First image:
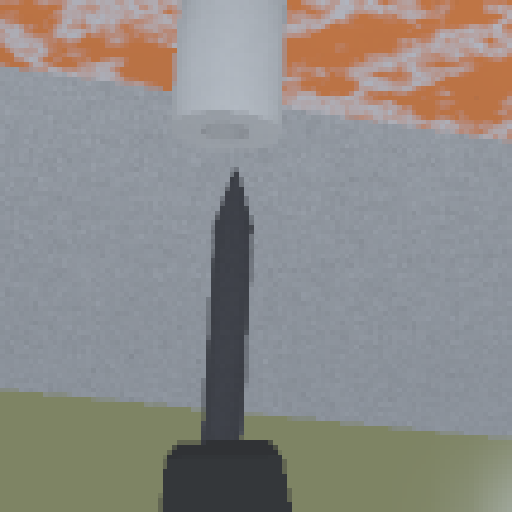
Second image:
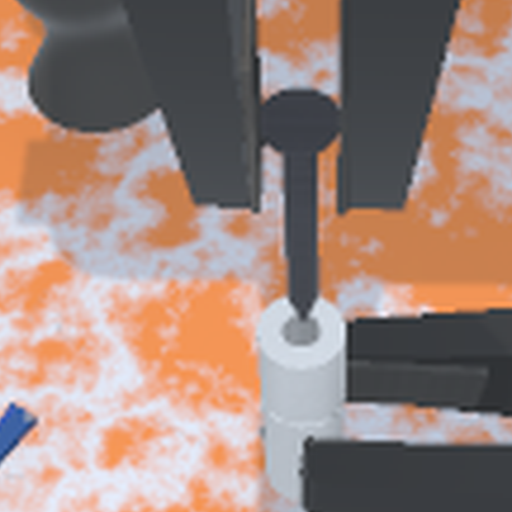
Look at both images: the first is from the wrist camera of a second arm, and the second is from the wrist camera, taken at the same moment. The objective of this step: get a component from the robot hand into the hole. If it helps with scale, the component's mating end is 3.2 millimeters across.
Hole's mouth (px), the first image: [225, 131]
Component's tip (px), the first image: [236, 170]
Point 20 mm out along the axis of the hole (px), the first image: [212, 368]
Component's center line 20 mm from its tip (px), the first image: [223, 413]
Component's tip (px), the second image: [303, 320]
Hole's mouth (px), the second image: [301, 330]
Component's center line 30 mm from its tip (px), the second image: [299, 129]
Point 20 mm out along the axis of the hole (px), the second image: [298, 214]
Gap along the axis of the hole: 3.5 mm
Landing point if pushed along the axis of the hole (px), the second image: [303, 339]
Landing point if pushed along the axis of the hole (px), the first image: [238, 131]
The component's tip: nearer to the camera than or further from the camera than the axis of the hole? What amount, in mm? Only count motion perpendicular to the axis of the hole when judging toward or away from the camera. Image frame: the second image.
Nearer, 1.1 mm
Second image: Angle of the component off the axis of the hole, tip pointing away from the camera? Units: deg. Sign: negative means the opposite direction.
0
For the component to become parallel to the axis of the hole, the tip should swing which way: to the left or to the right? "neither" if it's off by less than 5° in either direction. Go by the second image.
neither
